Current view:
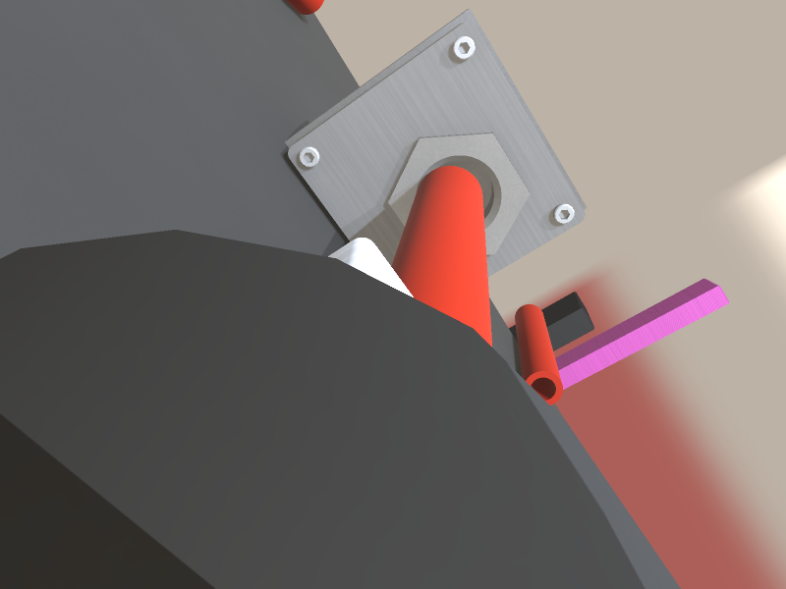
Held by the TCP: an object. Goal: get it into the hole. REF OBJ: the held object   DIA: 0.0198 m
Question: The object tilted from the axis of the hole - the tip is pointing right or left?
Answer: right
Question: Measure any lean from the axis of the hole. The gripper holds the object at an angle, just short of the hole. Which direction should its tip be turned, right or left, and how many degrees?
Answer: Left, 3 degrees
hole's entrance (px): [458, 198]
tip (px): [449, 199]
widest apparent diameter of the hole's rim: 73 px
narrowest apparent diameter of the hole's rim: 70 px
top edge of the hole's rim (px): [459, 162]
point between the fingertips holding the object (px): [416, 386]
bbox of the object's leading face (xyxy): [416, 165, 482, 230]
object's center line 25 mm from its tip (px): [446, 221]
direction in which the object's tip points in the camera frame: [0.11, -0.38, 0.92]
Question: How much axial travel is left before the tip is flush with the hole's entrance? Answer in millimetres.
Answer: Hard to tell from nearly end-on: probably 0 to 11 mm. A side view would settle it.
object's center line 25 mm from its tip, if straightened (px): [451, 222]
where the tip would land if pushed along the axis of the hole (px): [449, 198]
